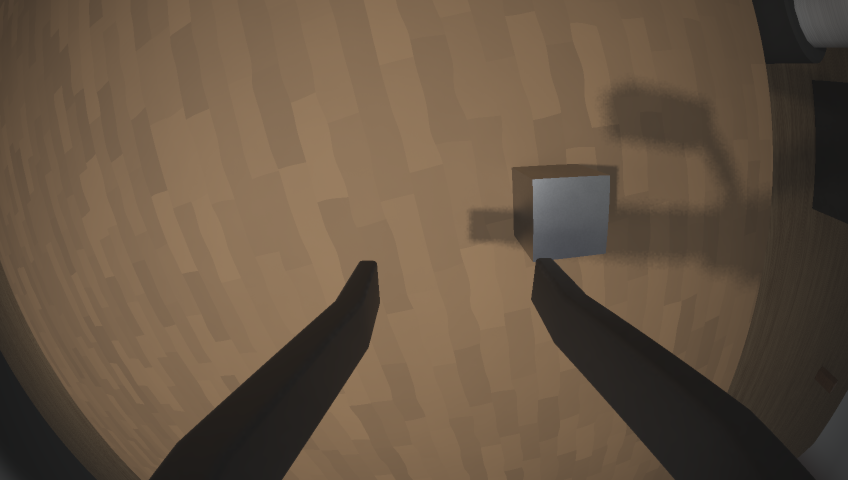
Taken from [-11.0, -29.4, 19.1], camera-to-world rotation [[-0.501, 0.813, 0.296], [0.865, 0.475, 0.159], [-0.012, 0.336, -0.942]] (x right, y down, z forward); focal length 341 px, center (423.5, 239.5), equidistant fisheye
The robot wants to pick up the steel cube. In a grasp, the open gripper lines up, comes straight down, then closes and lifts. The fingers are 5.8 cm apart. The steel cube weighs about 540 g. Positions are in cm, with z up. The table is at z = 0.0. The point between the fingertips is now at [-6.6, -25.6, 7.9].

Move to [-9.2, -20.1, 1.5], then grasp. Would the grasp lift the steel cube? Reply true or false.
true

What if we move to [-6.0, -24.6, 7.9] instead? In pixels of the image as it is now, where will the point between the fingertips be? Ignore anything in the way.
[471, 307]

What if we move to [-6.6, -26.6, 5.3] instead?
[432, 244]

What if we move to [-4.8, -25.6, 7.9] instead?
[432, 318]

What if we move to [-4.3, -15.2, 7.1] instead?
[592, 391]

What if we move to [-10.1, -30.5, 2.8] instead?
[398, 127]

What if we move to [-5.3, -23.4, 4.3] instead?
[474, 290]

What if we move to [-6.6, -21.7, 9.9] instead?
[550, 353]

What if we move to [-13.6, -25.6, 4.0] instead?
[531, 118]
